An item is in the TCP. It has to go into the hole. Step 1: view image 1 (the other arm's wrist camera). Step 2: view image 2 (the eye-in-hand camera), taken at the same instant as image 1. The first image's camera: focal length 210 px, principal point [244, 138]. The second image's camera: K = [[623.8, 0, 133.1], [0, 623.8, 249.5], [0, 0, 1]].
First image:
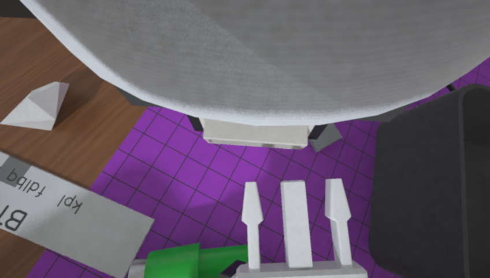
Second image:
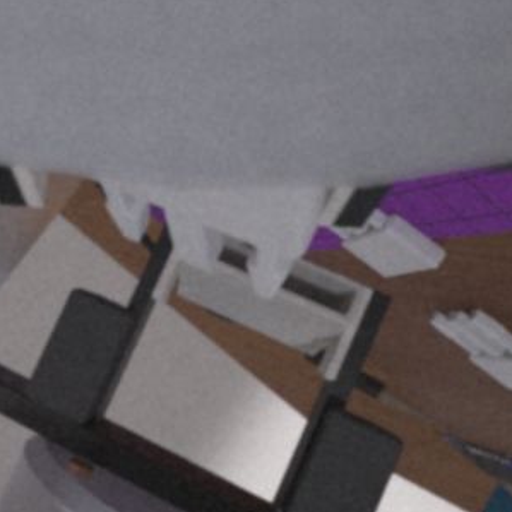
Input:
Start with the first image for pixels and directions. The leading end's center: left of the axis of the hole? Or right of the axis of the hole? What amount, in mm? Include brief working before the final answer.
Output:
Leading end at [292, 180], hole at [254, 144]
Gap along the axis ≈ 11.8 mm
Pushed straight in, it lands at [293, 143]
Its miss has a component of 38.5 px right
Scale that way ≈ 2.97 px/mm
Offset = 38.5 / 2.97 = 13.0 mm
Answer: Right, 13.0 mm

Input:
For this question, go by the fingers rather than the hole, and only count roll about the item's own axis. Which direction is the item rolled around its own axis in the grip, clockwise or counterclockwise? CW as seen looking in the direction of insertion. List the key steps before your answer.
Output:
Across its leading end, its midline runs from [245, 182] to [338, 178]
Square in the fingers, that would run from [248, 182] to [342, 178]
So it's rolled about 23° clockwise
Answer: Clockwise

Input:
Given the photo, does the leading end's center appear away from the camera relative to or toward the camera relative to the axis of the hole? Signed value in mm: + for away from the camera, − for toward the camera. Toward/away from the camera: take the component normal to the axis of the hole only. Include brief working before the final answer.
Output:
The first image: leading end at [292, 180], hole at [254, 144]
The second image: leading end at [200, 254], hole at [271, 267]
Let g be the gap along the axis, d the offset away from the first image's camera, and s the offset to the right in the first image
s ≈ 13.0 mm
In the first image it looks 10.3 mm out along the axis: 0.98 g + 0.18 d - 0.02 s = 10.3
In the second image it looks -3.3 mm out along the axis: 0.33 g + 0.94 d - 0.12 s = -3.3
Solving: g = 11.9 mm, d = -6.0 mm
Answer: -6.0

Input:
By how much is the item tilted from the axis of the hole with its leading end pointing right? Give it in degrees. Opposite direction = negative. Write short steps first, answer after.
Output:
Leading end at [292, 180]
20 mm back along its center line: [297, 250]
If it were straight, that would be at [289, 250]
The difference has a component of 8.1 px right
At about 3.54 px/mm, that's 8.1 / 3.54 = 2.3 mm
Its tail end leans asin(2.3 / 20) = 7° that way, so its leading end points left
Answer: -7
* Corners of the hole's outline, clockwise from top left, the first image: [207, 139], [302, 146], [299, 149], [210, 142]
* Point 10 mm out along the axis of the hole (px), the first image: [252, 172]
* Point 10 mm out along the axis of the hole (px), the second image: [279, 251]
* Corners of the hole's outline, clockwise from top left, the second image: [200, 221], [358, 288], [347, 317], [187, 247]
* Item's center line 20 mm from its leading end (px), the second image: [191, 204]
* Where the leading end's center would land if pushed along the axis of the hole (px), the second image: [197, 273]

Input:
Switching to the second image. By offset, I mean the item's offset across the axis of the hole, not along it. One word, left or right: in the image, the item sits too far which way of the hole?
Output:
left
